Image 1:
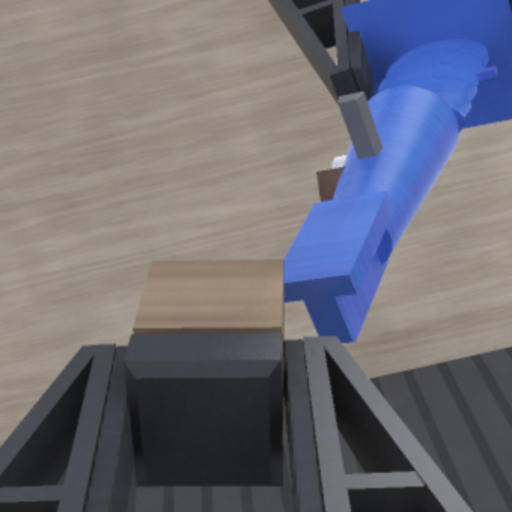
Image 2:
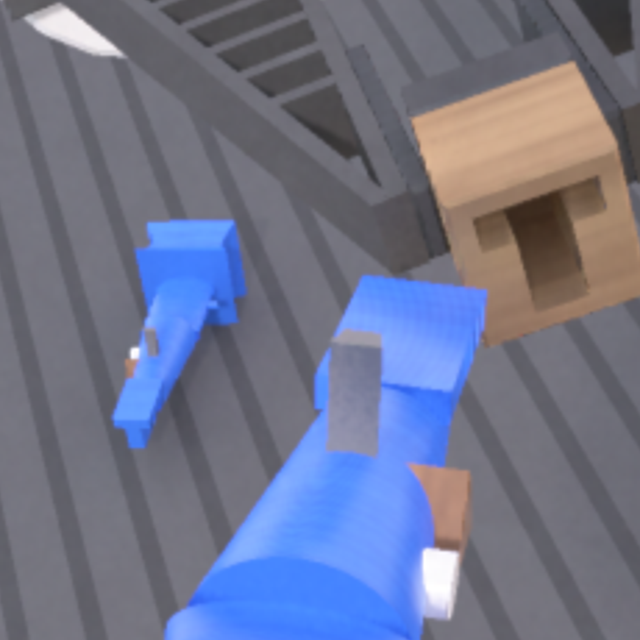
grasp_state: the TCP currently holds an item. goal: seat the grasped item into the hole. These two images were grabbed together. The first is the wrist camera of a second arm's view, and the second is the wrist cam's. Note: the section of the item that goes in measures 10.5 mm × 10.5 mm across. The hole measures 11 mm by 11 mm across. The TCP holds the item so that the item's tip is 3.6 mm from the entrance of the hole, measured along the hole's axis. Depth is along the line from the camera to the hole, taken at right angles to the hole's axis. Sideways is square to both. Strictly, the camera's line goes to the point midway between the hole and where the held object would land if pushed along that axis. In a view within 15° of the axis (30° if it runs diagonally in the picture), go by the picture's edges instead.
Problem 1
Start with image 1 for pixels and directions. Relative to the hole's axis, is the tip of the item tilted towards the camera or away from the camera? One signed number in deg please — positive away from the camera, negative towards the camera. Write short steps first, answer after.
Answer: Tip at x=324, y=312
50 mm back along its center line: x=412, y=120
If it were straight, that would be at x=317, y=168
The difference has a component of 58.2 px towards the camera
At about 5.97 px/mm, that's 58.2 / 5.97 = 9.7 mm
Its back end leans asin(9.7 / 50) = 11° that way, so its tip points away from the camera
Final answer: 11
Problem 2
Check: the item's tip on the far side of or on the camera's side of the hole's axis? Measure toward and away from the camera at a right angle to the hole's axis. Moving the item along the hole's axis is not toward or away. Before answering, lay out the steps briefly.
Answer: Image 1: tip at x=324, y=312, hole at x=220, y=316
Image 2: tip at x=422, y=336, hole at x=549, y=251
Let g be the gap along the axis, d the offset away from image 1's camera, and s the offset to the right in image 1
s ≈ 12.5 mm
In image 1 it looks 2.1 mm out along the axis: 0.48 g - 0.87 d + 0.09 s = 2.1
In image 2 it looks 2.0 mm out along the axis: 0.53 g + 0.84 d - 0.06 s = 2.0
Solving: g = 3.7 mm, d = 0.9 mm
Final answer: far side
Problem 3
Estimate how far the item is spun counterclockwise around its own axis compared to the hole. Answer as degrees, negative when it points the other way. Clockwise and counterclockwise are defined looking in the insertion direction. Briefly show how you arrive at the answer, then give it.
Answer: Across its tip, its midline runs from x=288, y=316 to x=362, y=308
Matched to the hole, that would run from x=285, y=306 to x=364, y=318
So it's rolled about 19° clockwise
Final answer: -19
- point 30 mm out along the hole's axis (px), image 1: x=233, y=216
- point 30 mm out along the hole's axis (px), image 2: x=635, y=454
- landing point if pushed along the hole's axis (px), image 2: x=415, y=314
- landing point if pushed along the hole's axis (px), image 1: x=325, y=326
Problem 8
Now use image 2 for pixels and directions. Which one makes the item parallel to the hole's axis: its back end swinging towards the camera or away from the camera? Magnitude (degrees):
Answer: 12° away
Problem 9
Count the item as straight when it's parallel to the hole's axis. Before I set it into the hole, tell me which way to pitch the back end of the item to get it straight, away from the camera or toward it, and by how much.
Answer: Away from the camera by 12°
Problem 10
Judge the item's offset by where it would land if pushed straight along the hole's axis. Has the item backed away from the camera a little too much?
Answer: Yes
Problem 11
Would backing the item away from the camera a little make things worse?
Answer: Yes
